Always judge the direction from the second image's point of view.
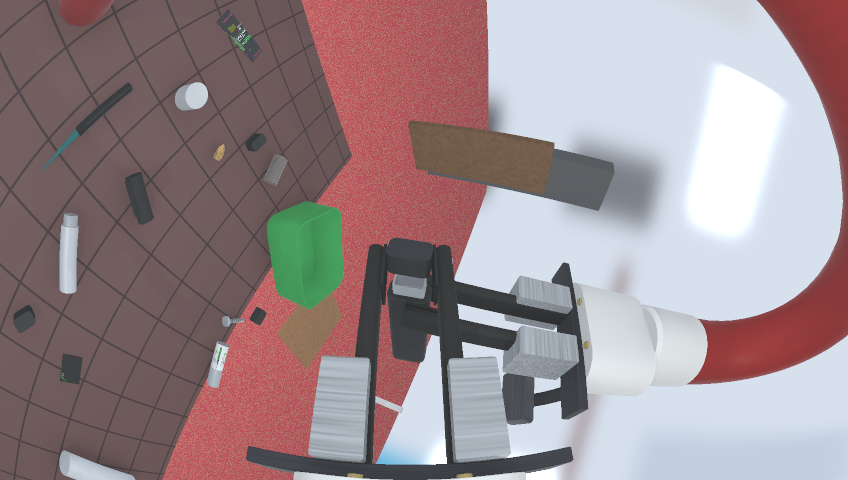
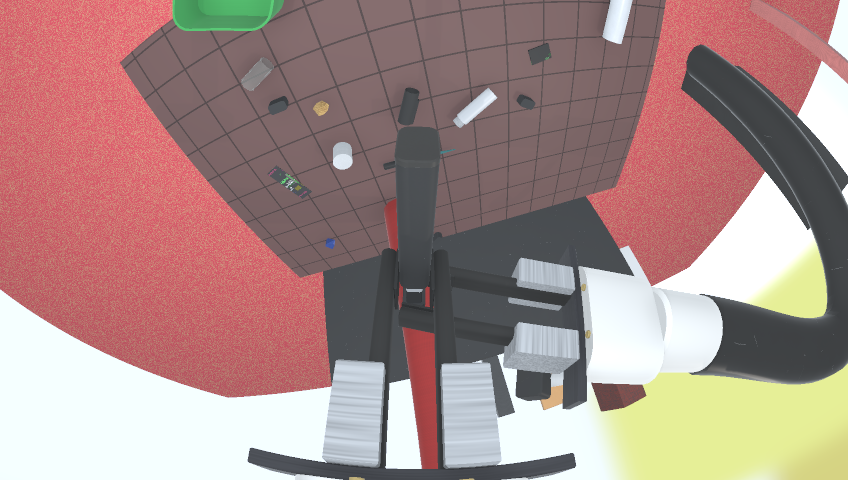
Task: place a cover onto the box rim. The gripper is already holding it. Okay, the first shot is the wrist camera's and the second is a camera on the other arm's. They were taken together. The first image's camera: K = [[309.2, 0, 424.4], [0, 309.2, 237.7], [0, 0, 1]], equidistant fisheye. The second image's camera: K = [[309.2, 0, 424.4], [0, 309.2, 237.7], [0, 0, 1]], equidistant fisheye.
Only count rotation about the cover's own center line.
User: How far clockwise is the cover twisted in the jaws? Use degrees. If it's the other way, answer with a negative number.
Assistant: -12
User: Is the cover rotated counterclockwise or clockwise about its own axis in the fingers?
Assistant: Counterclockwise
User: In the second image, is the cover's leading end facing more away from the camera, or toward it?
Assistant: Toward
